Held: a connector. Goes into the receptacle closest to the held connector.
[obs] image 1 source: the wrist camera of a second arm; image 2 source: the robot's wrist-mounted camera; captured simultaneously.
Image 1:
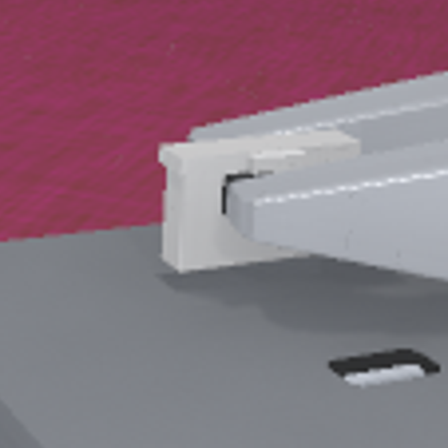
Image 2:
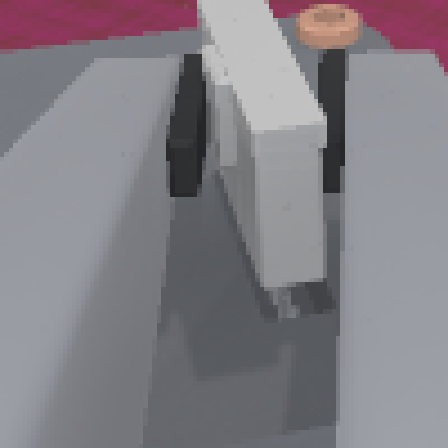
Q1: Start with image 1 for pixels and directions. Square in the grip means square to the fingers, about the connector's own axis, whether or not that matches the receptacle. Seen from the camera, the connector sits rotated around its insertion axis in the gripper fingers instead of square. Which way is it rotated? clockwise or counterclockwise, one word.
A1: counterclockwise

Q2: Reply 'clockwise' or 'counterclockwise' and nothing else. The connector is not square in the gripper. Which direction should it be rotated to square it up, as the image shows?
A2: clockwise
